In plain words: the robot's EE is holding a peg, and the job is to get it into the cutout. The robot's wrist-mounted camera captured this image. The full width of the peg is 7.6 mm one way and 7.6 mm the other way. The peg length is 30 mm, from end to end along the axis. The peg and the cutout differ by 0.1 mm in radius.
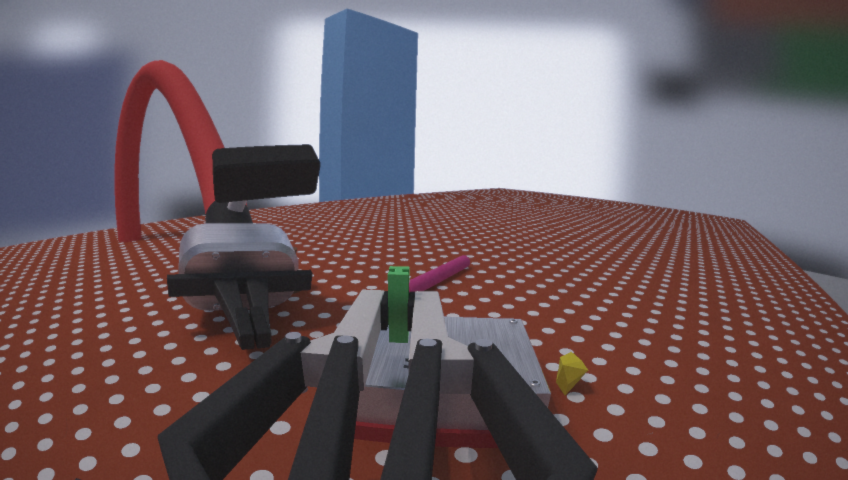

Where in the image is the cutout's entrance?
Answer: (413, 363)
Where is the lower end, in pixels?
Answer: (399, 337)
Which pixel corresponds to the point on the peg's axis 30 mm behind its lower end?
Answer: (398, 270)
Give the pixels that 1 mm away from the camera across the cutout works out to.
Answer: 1.2
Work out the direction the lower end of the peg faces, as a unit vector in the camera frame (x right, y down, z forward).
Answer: [-0.02, 0.95, 0.32]
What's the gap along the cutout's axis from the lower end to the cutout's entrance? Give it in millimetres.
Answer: 11.5 mm
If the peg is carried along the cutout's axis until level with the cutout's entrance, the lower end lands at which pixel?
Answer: (399, 362)
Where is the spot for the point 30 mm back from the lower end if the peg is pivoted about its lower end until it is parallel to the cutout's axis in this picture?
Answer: (399, 267)
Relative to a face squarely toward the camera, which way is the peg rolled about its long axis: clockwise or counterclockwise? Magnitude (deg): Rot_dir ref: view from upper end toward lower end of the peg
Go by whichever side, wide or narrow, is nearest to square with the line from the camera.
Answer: Clockwise, 4°
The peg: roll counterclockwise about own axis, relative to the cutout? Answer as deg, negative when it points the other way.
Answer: 4
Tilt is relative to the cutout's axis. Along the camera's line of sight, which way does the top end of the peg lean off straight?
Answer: Toward the camera
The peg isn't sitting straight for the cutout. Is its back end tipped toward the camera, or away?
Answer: Toward
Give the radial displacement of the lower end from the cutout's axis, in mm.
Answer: 6.1 mm
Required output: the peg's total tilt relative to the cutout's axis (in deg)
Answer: 7°
